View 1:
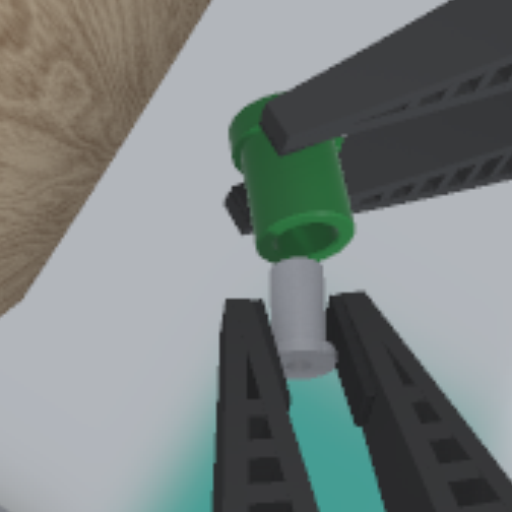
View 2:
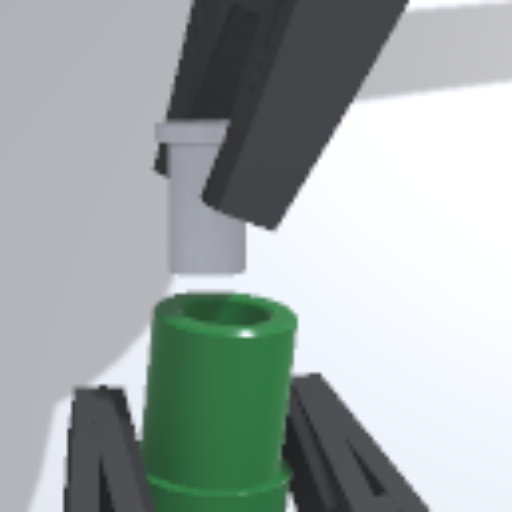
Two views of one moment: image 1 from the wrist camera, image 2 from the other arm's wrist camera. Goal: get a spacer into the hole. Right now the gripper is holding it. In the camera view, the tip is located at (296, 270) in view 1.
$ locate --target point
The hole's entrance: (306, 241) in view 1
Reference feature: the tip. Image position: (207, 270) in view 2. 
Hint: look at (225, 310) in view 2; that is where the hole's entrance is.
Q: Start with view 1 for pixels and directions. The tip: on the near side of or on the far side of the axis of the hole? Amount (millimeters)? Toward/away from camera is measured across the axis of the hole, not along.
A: Far side, 1.3 mm
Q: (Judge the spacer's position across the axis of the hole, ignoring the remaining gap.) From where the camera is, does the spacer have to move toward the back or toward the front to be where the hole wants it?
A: front
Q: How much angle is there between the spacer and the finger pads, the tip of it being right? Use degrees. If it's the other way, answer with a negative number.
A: 7
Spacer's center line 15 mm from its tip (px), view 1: (298, 354)
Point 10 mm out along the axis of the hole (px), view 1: (316, 294)
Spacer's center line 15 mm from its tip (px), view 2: (207, 139)
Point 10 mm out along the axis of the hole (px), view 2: (233, 225)
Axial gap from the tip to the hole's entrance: 4.3 mm
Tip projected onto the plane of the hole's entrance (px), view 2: (203, 306)
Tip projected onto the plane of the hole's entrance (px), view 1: (292, 248)
